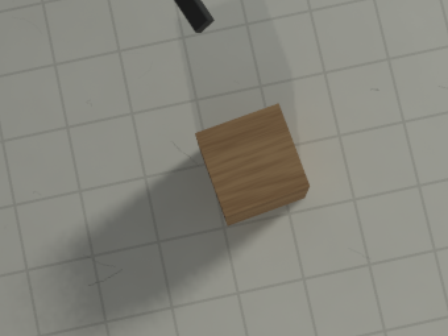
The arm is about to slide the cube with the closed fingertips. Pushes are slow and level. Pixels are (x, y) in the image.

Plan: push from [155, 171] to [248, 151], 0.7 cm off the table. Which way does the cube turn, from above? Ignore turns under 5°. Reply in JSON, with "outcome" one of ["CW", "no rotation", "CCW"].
{"outcome": "CW"}

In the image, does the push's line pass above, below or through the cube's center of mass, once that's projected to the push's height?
Above it
